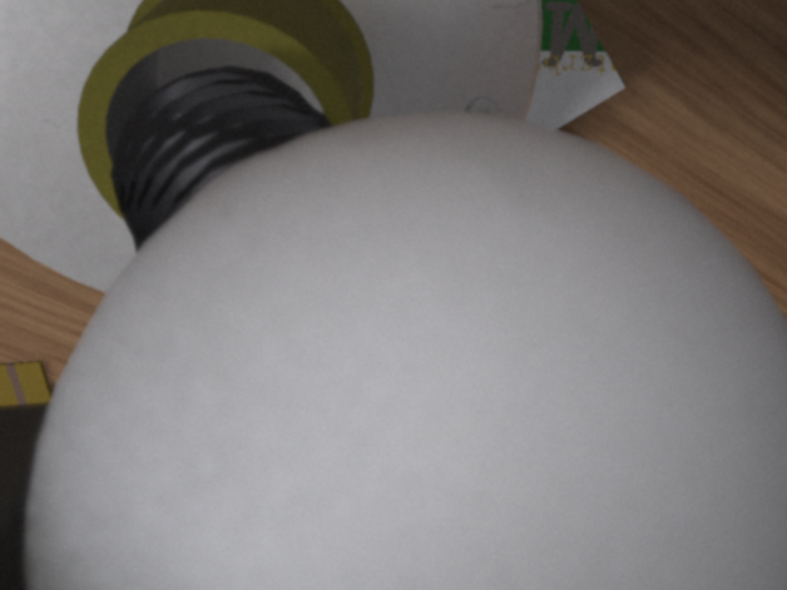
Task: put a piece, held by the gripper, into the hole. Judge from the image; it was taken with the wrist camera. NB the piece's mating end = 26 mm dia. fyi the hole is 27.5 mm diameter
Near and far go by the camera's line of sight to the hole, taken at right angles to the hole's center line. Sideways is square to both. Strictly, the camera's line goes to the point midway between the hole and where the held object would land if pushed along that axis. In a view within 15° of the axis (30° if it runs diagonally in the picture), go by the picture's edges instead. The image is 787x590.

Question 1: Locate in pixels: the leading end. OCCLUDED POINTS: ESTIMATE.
(222, 165)
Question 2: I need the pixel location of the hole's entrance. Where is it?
(221, 145)
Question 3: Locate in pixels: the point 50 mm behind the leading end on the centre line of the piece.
(402, 416)
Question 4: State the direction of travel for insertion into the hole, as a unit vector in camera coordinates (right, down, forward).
[-0.13, -0.46, 0.88]
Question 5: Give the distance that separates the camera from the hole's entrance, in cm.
10.9 cm
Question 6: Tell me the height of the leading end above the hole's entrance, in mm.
5.1 mm
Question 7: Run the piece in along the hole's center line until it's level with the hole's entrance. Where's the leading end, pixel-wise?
(229, 149)
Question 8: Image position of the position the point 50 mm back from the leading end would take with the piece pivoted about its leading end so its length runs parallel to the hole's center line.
(94, 454)
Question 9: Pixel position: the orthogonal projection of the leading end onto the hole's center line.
(213, 161)
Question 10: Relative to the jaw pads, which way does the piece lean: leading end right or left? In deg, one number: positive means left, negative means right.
25.7
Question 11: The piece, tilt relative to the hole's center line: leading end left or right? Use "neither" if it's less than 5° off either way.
Left
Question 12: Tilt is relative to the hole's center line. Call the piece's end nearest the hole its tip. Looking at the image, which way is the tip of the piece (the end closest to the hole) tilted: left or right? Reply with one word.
left
